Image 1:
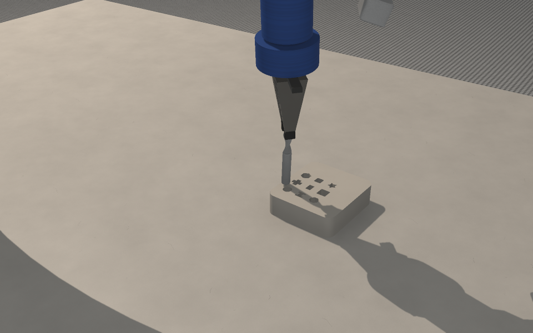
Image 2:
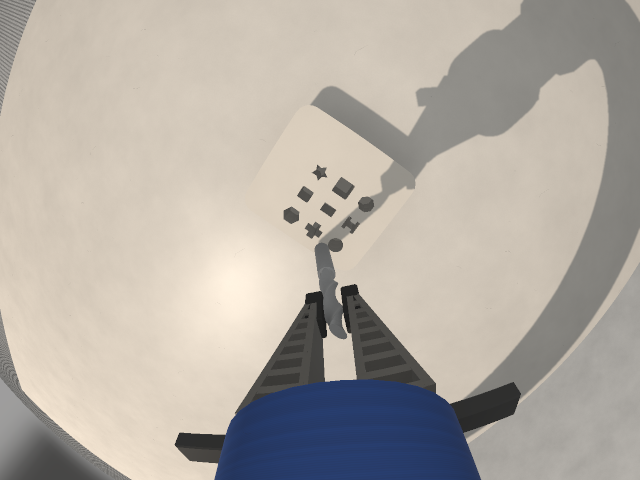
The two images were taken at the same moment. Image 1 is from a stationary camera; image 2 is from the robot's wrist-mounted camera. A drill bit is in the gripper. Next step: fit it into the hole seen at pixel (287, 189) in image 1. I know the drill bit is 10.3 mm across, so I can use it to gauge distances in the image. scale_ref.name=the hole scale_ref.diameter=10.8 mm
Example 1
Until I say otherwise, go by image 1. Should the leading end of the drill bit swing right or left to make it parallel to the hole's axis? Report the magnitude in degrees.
Right, 1°
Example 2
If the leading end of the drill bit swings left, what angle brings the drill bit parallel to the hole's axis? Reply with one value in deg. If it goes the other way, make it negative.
-1
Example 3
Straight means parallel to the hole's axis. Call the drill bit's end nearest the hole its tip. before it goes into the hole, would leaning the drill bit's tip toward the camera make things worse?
no
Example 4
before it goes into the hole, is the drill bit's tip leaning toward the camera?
no
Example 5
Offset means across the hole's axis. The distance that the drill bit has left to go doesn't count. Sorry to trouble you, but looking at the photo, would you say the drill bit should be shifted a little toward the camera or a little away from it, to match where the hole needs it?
toward
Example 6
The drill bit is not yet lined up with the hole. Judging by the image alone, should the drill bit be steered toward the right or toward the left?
Toward the right
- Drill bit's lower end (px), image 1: (285, 182)
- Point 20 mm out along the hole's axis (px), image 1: (287, 174)
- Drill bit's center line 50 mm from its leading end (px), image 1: (287, 148)
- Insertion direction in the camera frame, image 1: [0.00, 0.86, 0.51]
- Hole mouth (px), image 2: (335, 245)
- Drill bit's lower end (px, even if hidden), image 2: (321, 249)
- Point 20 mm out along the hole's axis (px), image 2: (333, 255)
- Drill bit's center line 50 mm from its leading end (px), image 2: (327, 279)
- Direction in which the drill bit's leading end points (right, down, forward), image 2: [-0.06, -0.29, 0.96]
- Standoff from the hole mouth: 2.8 mm
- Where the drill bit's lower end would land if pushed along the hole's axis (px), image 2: (322, 247)
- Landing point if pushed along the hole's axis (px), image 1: (285, 184)
